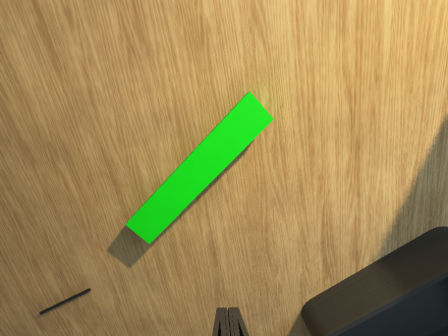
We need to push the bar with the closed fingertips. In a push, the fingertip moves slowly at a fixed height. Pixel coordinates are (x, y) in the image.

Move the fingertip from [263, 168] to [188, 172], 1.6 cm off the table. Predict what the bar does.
It slides, and turns counterclockwise by about 15° (seen from above).
